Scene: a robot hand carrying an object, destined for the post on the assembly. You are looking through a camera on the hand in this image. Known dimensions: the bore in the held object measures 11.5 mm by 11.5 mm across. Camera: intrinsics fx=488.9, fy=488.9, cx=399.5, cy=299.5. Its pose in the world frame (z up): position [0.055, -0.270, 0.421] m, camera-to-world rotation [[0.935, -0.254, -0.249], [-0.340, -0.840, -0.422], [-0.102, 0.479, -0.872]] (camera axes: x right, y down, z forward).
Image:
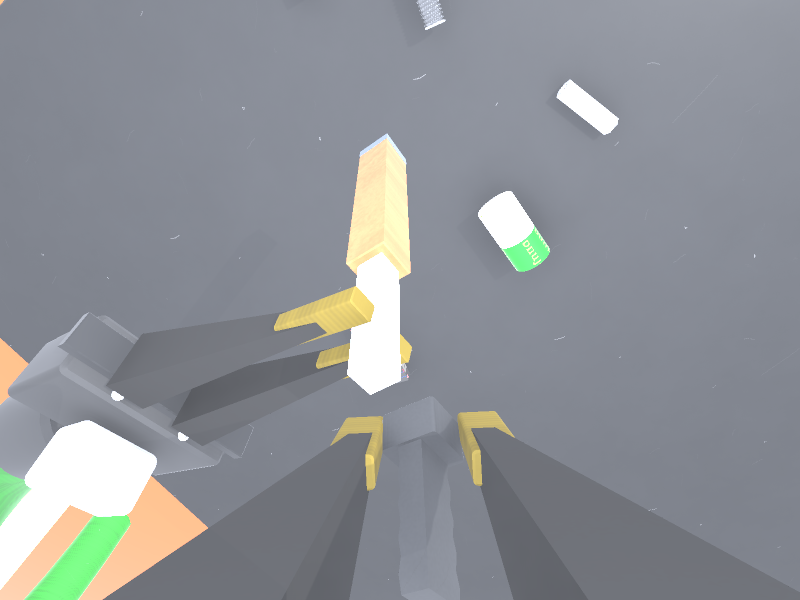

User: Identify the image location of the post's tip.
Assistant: x=374, y=377
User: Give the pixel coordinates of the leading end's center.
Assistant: x=421, y=420
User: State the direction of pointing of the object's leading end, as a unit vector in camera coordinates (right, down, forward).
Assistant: [-0.01, -0.63, 0.77]
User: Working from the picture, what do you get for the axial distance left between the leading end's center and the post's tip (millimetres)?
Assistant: 15 mm
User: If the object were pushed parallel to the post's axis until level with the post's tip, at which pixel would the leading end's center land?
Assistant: x=419, y=377
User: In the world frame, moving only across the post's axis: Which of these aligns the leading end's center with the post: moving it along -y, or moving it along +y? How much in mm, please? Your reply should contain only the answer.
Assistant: +y, 5 mm
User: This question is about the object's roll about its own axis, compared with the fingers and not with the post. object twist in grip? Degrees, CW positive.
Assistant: -29°
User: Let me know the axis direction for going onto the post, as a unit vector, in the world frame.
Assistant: [-0.04, 0.21, -0.98]
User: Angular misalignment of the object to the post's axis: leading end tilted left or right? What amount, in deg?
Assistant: 0°
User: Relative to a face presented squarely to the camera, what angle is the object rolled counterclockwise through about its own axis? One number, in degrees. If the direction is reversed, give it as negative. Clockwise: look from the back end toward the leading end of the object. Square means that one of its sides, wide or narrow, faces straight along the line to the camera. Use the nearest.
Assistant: 29
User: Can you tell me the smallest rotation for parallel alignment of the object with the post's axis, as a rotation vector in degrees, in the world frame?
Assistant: [0, 0, 0]
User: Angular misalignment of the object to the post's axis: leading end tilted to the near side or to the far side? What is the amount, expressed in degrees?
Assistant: 0°
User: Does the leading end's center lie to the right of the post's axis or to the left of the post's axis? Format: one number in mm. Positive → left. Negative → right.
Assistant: -13
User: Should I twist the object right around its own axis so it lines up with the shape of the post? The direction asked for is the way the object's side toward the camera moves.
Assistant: no
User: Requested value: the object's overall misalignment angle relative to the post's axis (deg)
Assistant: 0°
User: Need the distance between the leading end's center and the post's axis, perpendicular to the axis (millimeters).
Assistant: 13 mm
